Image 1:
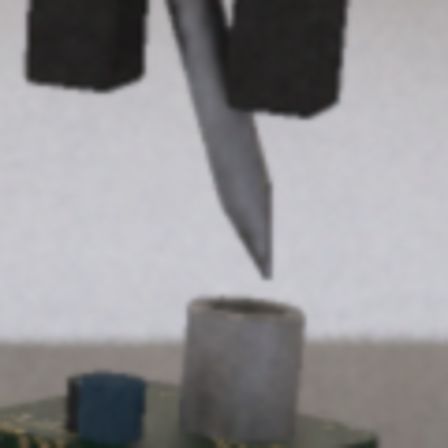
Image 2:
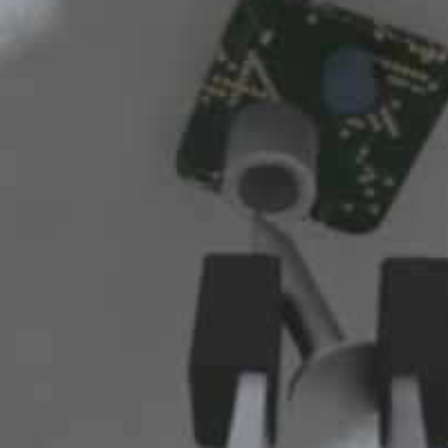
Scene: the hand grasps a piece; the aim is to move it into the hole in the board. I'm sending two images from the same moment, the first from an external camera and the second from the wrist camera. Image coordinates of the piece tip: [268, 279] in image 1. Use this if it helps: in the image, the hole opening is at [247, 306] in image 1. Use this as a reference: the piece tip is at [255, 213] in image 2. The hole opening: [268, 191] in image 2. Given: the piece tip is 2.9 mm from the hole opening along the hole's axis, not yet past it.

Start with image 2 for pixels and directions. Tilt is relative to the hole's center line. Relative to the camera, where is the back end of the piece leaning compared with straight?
Toward the camera

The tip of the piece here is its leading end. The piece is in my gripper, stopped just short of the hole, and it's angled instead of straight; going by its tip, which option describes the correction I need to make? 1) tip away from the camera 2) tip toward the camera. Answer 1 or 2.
2

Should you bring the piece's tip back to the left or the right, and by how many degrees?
The right, 20°

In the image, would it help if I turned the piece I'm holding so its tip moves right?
Yes

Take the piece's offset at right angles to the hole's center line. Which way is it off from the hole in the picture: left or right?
Left

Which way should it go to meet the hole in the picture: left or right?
Right

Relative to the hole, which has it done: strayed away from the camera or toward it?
away
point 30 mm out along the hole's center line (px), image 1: [271, 13]
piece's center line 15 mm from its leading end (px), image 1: [230, 138]
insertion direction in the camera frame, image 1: [-0.10, 0.93, 0.35]
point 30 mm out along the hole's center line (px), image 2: [255, 346]
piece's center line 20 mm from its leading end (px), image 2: [301, 304]
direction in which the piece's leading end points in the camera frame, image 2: [-0.35, -0.62, 0.70]
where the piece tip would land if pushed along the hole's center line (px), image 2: [256, 200]
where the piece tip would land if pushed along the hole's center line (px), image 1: [265, 306]
